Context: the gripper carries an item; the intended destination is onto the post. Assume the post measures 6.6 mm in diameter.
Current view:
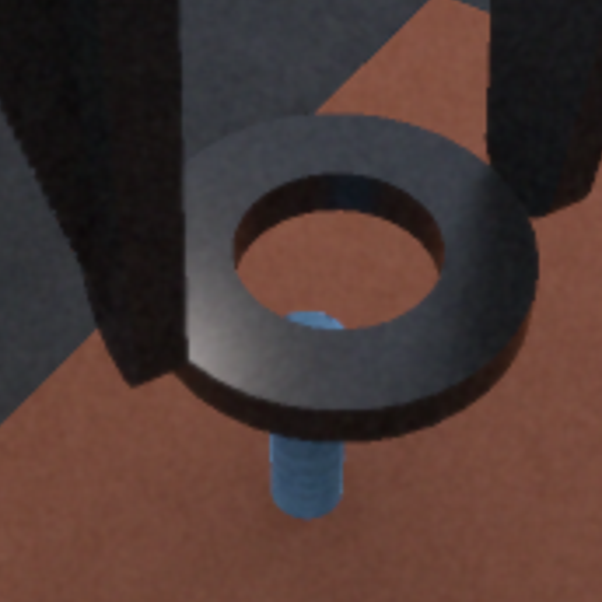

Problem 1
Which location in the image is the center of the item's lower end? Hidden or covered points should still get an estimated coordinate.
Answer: [337, 284]

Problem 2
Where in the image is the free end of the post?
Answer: [307, 334]

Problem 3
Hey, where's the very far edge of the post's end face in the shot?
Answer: [308, 312]

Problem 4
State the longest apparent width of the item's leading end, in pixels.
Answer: 390

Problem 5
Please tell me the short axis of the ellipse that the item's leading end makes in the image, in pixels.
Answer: 293

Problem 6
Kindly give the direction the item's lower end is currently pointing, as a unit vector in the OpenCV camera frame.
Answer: [-0.01, 0.70, 0.71]

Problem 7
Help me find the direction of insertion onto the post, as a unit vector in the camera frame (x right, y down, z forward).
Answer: [-0.01, 0.70, 0.71]

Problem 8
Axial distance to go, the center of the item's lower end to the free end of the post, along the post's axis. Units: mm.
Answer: 1 mm

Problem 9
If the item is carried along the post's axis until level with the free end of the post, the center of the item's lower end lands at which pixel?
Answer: [337, 293]

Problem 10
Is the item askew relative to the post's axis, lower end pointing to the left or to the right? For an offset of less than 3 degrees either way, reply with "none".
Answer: none

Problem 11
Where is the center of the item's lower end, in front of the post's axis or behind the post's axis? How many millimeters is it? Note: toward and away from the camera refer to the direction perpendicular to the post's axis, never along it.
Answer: 4 mm behind

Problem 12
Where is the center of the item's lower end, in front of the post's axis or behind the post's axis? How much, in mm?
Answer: 4 mm behind

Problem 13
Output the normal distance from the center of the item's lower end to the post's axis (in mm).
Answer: 5
